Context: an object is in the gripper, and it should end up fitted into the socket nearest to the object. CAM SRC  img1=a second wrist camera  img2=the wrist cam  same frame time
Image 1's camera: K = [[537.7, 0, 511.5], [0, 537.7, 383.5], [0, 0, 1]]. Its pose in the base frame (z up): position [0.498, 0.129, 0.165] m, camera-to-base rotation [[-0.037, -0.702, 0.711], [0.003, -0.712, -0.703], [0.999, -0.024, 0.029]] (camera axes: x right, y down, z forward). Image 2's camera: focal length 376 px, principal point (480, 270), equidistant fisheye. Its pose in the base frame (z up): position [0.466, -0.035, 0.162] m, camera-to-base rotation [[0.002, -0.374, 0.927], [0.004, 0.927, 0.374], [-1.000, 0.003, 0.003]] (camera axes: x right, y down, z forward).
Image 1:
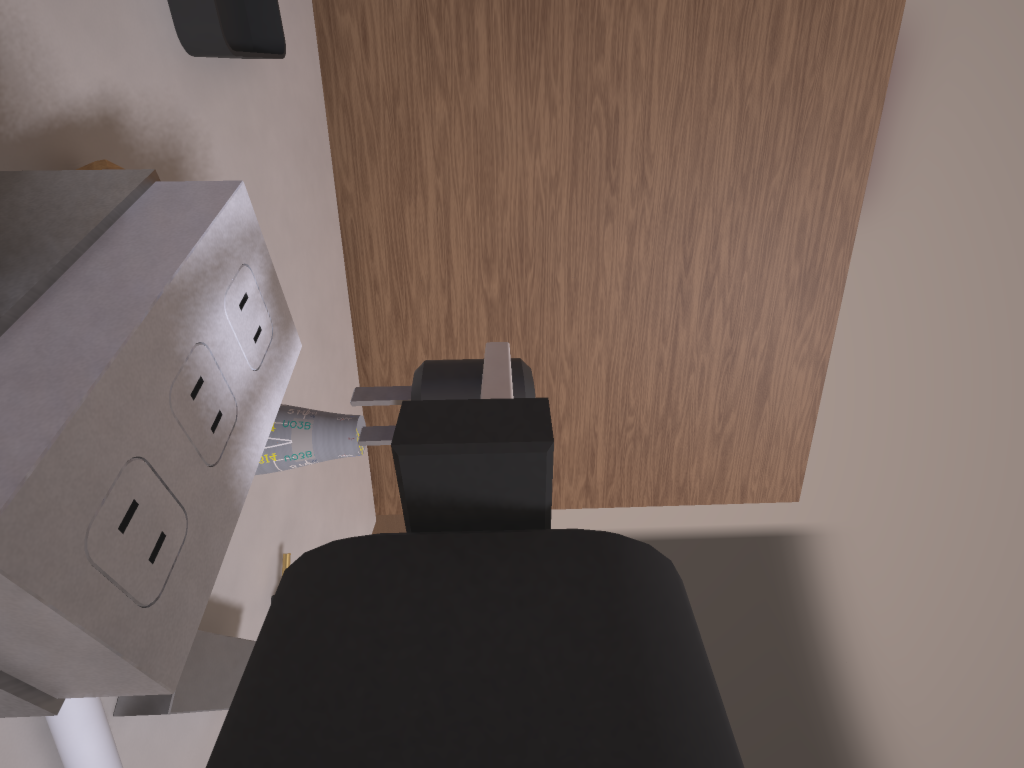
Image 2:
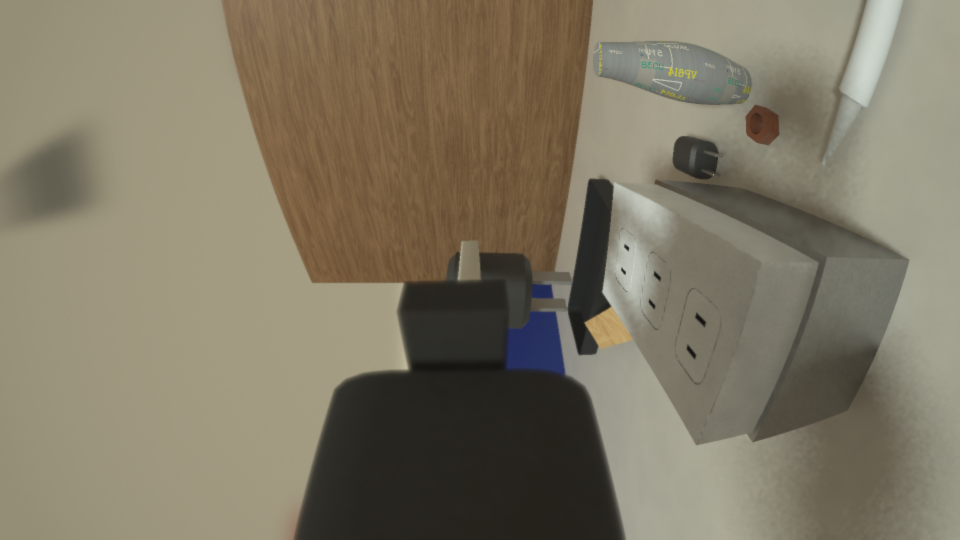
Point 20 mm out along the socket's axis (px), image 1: (285, 403)
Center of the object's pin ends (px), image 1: (356, 416)
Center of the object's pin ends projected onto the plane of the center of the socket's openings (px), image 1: (204, 420)
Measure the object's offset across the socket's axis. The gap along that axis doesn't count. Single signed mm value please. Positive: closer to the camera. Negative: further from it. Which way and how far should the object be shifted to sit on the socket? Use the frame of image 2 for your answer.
-4
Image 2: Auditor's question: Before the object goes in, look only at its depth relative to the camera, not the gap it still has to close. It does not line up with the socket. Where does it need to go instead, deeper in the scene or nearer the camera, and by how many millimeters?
Deeper in the scene, 4 mm
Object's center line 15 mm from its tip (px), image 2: (530, 291)
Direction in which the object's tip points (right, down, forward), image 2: [1.00, 0.03, -0.02]
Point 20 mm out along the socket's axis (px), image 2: (610, 291)
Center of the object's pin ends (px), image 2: (568, 292)
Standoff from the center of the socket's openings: 39 mm
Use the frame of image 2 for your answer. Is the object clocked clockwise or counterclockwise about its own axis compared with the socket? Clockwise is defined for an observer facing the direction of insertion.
Clockwise
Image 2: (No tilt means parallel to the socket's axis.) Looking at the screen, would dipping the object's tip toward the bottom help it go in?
No
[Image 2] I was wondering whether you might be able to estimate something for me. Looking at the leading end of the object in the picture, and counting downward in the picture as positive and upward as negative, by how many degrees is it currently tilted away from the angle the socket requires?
+2°
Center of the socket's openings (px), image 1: (207, 405)
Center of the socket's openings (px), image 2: (654, 290)
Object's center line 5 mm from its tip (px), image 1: (375, 416)
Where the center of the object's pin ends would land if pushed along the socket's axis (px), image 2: (659, 290)
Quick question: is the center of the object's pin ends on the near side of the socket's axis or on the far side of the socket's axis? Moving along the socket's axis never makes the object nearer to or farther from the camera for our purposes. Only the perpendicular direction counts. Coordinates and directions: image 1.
Near side
